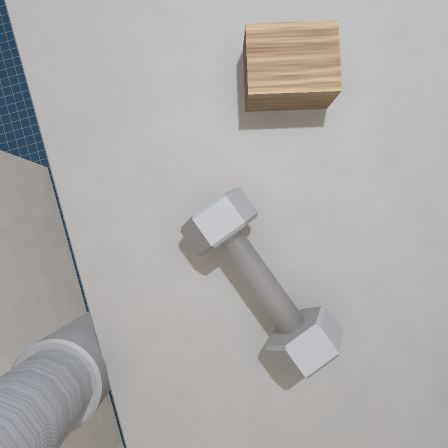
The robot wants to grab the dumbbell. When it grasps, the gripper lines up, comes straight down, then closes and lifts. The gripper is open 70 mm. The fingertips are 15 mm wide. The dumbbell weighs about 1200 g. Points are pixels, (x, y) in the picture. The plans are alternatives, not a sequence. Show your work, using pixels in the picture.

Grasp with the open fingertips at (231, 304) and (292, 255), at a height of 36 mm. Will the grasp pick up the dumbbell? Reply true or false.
Way in: clear.
The fingers overlap it by 6 mm from their tips.
They meet a corner or a slope.
That's too steep for friction to hold.
Answer: false

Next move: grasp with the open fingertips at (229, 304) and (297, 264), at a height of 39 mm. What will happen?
Way in: clear.
The fingers overlap it by 2 mm from their tips.
They meet a corner or a slope.
That's too steep for friction to hold.
Answer: It slips out of the fingers as they lift.

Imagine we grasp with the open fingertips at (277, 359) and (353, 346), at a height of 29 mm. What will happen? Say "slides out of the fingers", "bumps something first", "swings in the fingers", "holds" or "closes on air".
Way in: a finger hits the dumbbell at (278, 356).
Answer: bumps something first
